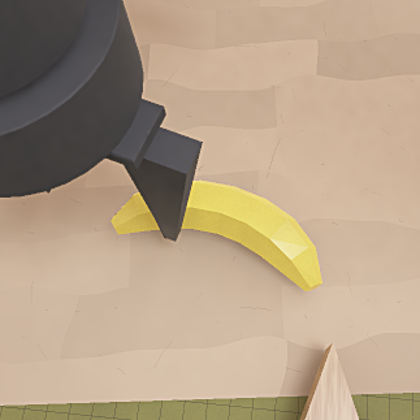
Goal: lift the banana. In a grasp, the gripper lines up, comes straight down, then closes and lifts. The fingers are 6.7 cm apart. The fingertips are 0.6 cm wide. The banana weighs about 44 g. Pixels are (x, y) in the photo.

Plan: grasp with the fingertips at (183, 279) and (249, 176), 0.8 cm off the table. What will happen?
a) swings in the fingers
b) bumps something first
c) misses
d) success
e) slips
d
